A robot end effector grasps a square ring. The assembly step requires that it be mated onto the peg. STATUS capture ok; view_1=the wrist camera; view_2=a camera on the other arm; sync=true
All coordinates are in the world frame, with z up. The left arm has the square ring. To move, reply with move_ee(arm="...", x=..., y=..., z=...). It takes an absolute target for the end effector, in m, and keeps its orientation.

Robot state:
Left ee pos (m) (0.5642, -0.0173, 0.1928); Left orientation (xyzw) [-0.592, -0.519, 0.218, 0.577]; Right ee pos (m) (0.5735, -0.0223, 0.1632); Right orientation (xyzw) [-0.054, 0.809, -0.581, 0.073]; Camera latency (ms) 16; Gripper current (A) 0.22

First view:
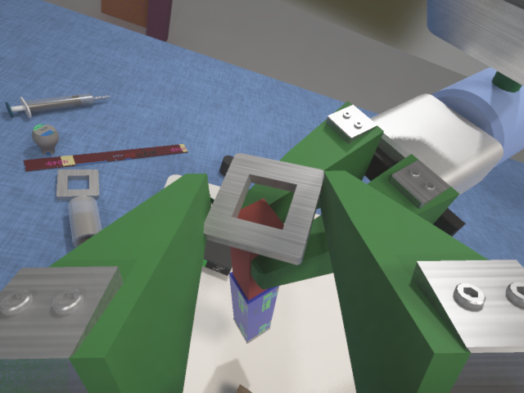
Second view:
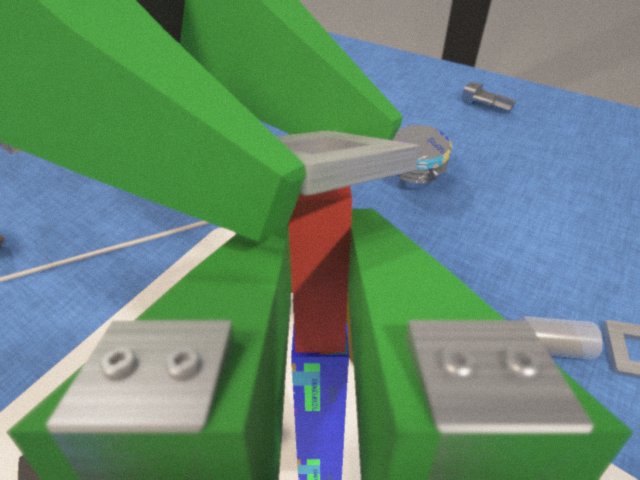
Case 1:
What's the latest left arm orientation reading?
[-0.592, -0.519, 0.218, 0.577]
